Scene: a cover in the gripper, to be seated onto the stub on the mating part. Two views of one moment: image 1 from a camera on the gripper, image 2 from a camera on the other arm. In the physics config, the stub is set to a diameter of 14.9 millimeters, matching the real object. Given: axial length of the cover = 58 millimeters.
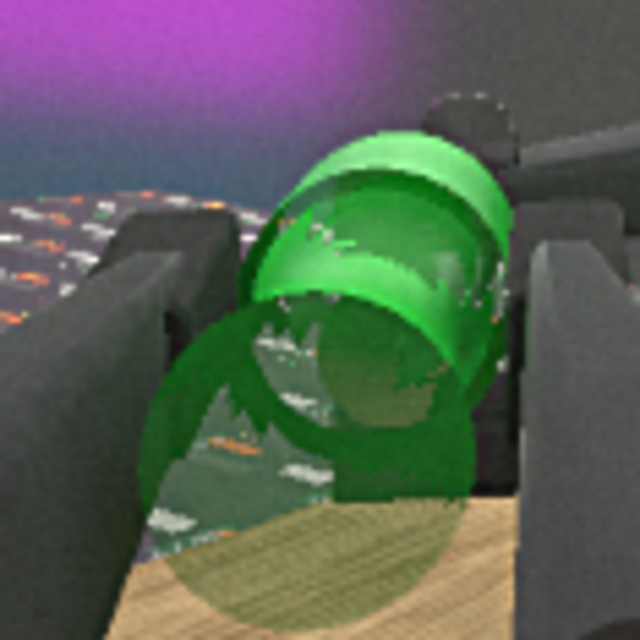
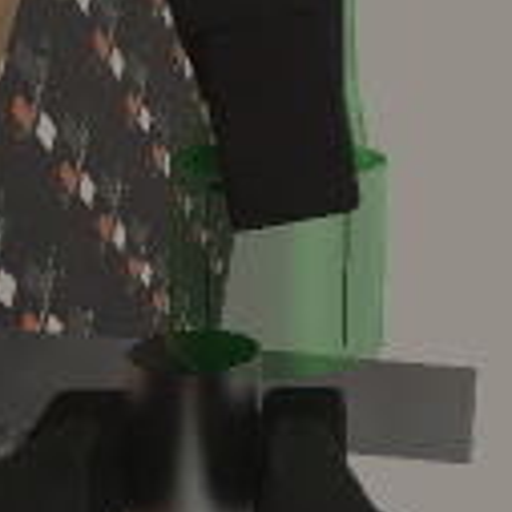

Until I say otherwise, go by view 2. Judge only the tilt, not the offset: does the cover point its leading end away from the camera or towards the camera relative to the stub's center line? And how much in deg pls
0 deg
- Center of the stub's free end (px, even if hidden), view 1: (392, 350)
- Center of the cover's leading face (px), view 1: (397, 255)
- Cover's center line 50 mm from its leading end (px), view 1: (326, 417)
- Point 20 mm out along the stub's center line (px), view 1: (369, 414)
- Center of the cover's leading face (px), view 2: (276, 343)
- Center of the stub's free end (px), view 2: (193, 350)
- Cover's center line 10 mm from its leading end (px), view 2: (277, 256)
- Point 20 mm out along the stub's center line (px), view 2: (194, 177)
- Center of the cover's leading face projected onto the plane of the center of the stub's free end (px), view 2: (276, 351)
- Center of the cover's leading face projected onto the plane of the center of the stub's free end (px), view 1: (398, 253)
